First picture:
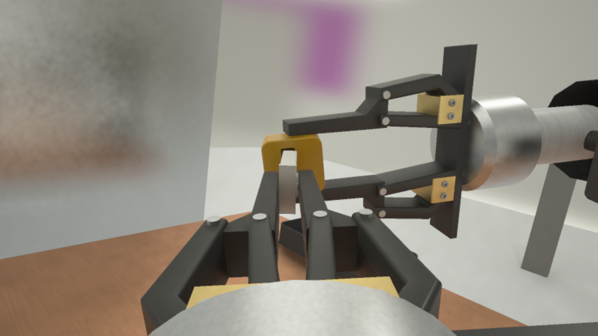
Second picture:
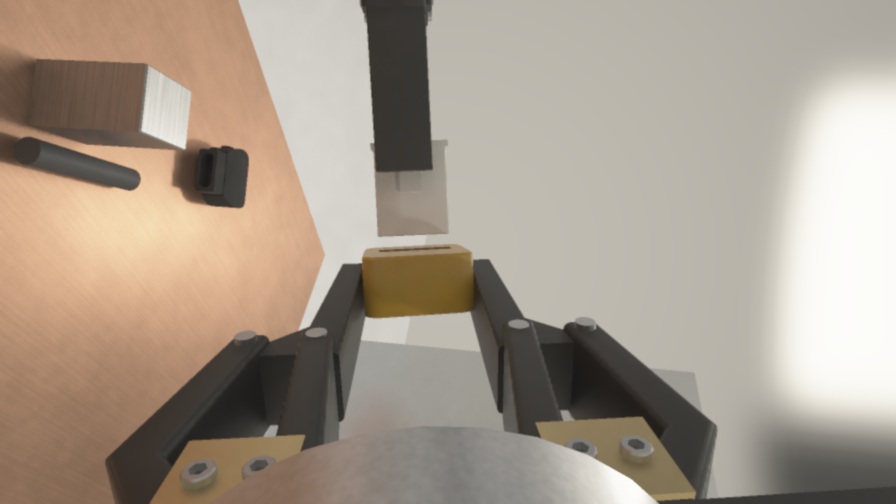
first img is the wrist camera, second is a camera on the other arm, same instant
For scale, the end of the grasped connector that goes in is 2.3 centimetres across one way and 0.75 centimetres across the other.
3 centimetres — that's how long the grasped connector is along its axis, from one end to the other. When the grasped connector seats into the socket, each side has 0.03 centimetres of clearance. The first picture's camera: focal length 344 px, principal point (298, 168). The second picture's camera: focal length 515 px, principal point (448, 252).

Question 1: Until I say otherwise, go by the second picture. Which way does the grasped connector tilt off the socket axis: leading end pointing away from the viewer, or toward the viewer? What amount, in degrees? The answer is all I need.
Toward, 3°
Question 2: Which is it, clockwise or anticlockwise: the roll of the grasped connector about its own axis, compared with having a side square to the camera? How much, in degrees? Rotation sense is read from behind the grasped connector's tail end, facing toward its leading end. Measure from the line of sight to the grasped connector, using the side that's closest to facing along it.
Clockwise, 3°
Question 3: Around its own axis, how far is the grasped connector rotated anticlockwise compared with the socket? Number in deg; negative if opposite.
-7
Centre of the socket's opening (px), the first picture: (289, 168)
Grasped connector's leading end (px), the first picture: (289, 170)
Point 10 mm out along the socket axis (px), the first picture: (290, 173)
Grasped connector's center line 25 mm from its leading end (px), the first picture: (287, 186)
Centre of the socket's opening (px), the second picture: (415, 249)
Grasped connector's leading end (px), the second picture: (414, 235)
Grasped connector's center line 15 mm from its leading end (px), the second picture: (411, 189)
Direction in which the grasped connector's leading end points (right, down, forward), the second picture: [0.05, 1.00, 0.04]
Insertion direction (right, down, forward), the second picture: [0.04, 0.99, 0.10]
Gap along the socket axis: 4.6 mm
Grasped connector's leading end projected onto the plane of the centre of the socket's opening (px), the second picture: (414, 249)
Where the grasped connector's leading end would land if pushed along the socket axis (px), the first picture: (289, 168)
